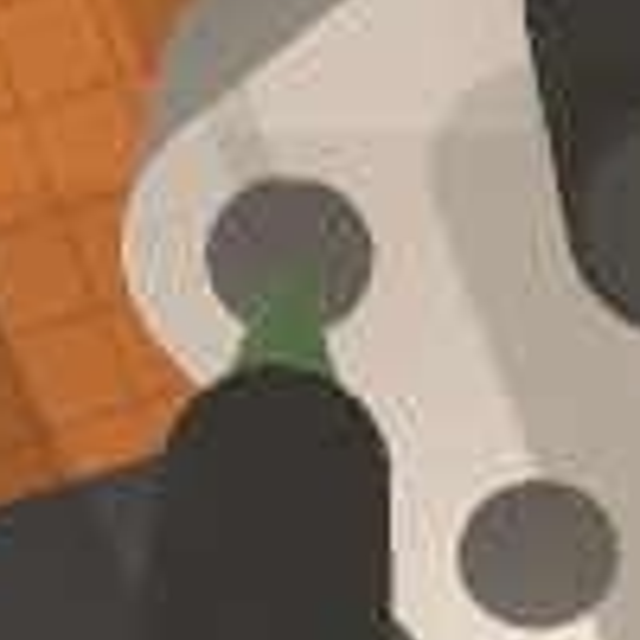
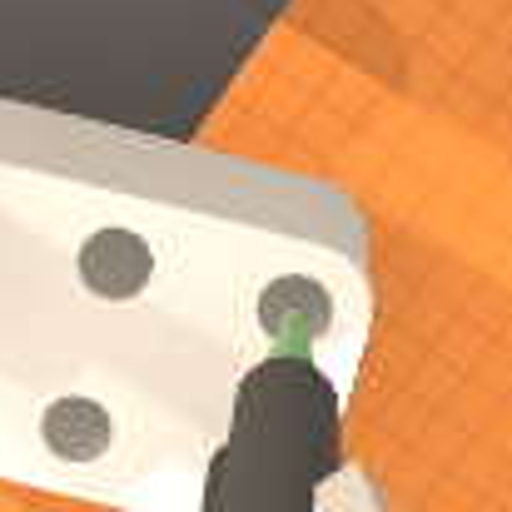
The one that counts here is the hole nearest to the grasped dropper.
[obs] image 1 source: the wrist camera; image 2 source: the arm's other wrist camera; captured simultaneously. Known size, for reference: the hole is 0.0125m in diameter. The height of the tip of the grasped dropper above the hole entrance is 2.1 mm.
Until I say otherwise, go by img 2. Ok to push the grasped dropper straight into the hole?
Yes. It's lined up and straight, so guide it straight in.
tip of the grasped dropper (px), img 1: (290, 270)
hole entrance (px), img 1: (290, 257)
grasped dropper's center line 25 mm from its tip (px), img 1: (282, 383)
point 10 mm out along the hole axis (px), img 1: (286, 299)
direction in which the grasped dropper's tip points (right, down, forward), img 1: [0.01, -0.43, 0.91]
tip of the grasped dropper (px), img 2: (293, 313)
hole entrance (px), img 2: (295, 310)
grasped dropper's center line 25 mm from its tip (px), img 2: (289, 364)
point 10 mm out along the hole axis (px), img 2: (293, 329)
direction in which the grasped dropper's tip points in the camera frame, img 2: [0.01, -0.43, 0.90]
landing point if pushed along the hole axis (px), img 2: (293, 309)
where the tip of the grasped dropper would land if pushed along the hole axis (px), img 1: (291, 261)
